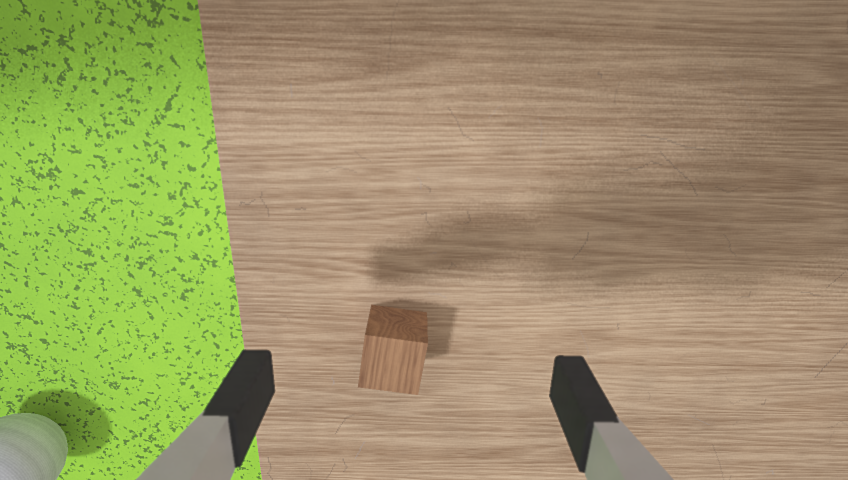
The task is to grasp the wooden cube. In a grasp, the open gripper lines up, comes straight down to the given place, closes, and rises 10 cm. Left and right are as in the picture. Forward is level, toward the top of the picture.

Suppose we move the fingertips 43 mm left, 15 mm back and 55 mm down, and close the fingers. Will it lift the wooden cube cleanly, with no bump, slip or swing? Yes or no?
No

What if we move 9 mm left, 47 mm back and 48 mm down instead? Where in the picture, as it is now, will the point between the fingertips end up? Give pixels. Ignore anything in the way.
(395, 396)

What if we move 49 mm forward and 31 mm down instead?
(413, 190)

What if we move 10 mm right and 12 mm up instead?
(448, 399)

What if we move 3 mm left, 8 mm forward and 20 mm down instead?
(403, 319)
